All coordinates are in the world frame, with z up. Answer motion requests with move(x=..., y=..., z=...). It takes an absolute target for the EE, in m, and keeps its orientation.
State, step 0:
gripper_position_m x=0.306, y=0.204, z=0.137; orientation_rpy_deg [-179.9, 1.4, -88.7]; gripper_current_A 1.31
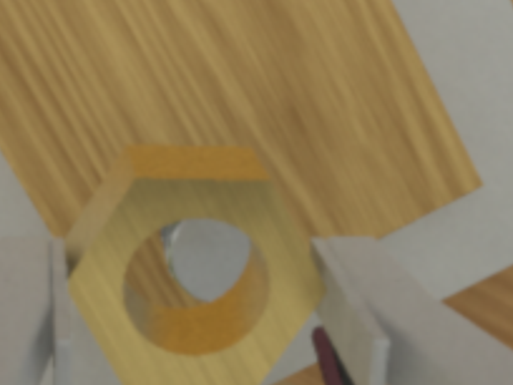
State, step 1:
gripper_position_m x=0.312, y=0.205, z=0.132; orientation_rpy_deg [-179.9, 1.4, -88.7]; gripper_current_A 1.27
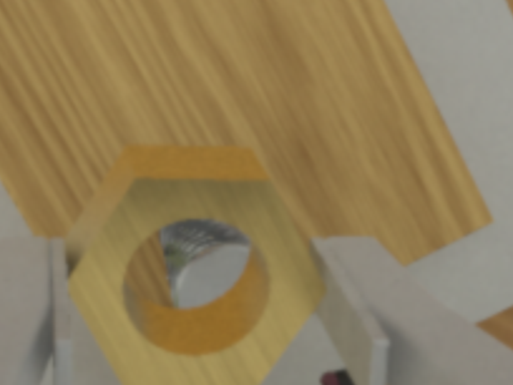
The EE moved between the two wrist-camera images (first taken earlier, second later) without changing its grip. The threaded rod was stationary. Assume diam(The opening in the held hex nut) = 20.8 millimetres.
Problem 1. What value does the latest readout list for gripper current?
1.27 A

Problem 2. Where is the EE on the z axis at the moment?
0.132
